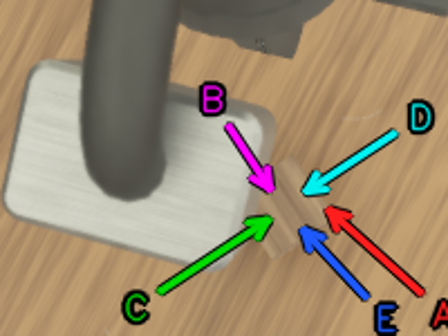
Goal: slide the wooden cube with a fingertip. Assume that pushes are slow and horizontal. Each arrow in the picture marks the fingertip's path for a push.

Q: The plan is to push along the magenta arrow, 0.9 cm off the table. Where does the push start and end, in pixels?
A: From (228, 126) to (269, 188)

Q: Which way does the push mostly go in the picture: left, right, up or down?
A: down

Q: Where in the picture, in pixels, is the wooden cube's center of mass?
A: (283, 208)

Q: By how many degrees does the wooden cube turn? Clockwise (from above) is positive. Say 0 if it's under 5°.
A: 0
